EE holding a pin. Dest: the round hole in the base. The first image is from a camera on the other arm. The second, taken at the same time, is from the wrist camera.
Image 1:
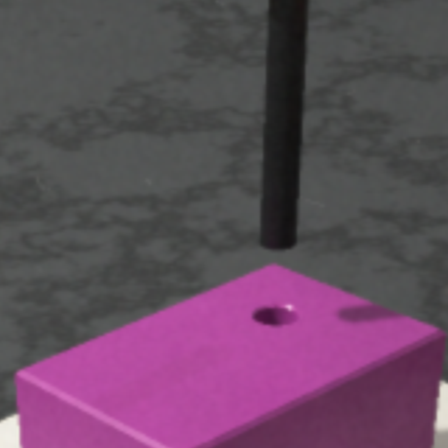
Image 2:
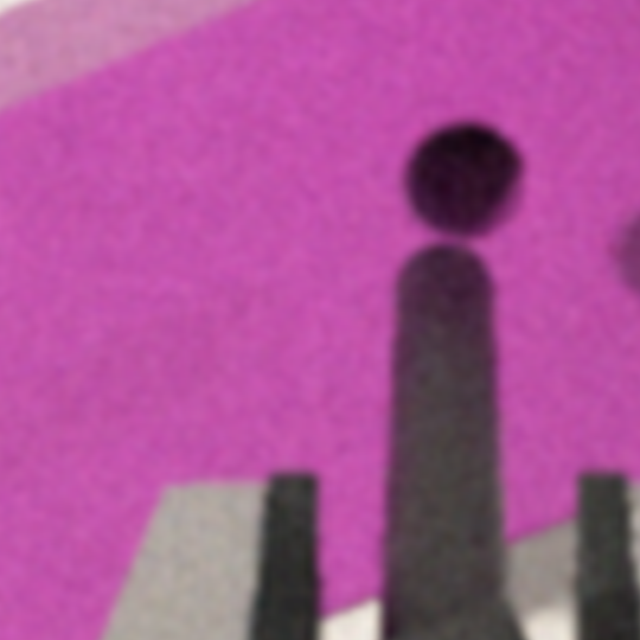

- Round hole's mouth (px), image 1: (276, 314)
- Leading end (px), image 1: (277, 243)
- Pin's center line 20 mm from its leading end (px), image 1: (285, 69)
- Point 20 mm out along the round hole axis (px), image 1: (283, 154)
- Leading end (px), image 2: (444, 290)
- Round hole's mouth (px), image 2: (467, 182)
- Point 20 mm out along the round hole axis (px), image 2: (470, 313)
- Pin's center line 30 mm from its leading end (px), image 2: (444, 540)
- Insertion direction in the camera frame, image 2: [0.00, -0.32, 0.95]
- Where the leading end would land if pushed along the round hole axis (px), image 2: (445, 225)
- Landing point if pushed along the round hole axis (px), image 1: (274, 322)
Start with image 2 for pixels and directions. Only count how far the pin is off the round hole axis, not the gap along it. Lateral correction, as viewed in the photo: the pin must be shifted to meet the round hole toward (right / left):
Right
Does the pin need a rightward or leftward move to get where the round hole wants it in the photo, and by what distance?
Rightward, 1 mm
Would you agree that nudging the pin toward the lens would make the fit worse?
No
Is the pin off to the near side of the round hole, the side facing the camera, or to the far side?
far
